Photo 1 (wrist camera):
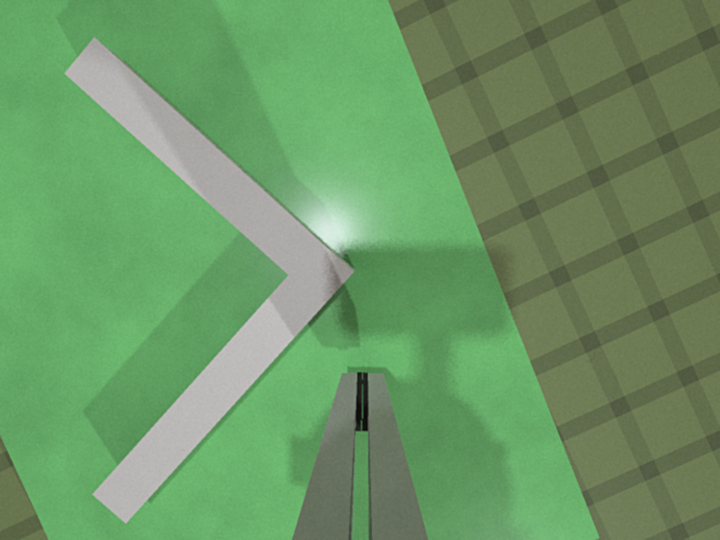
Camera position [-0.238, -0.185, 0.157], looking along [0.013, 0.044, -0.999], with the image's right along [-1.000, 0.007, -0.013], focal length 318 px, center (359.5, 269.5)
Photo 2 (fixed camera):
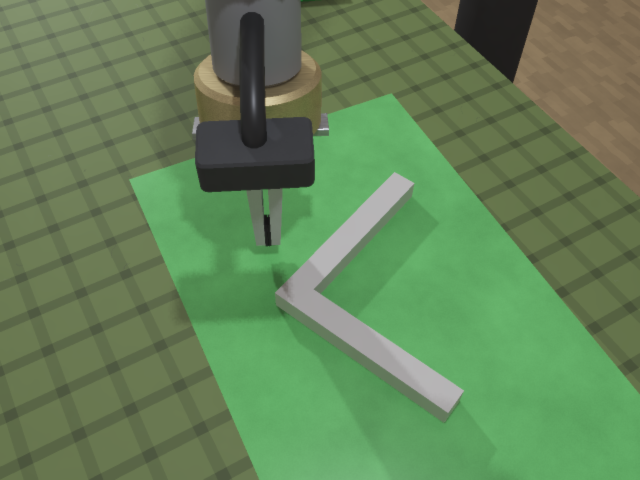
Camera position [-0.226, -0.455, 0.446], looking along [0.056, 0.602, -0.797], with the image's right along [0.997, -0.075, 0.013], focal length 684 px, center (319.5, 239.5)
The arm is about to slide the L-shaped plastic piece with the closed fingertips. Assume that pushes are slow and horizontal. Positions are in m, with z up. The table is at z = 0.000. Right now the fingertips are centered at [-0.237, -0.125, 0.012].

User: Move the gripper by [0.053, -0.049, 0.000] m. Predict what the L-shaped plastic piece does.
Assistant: It slides, and turns counterclockwise by about 10° (seen from above).
